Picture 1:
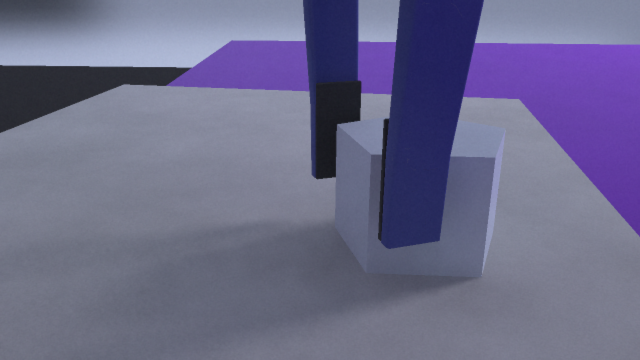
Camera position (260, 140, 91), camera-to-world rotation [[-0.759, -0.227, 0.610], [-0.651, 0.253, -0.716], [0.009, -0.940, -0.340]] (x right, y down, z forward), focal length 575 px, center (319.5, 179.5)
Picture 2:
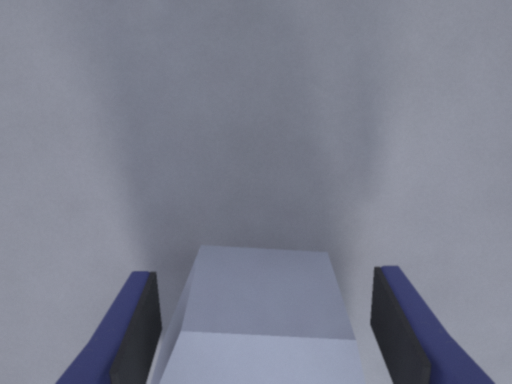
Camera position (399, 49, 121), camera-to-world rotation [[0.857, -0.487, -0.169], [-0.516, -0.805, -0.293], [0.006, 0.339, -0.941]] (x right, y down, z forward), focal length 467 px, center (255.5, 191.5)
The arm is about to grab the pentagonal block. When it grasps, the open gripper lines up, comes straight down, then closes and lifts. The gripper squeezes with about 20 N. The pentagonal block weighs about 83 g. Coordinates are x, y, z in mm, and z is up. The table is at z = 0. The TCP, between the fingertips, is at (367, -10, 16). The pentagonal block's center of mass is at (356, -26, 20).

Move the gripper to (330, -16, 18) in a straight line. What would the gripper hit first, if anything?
The pentagonal block
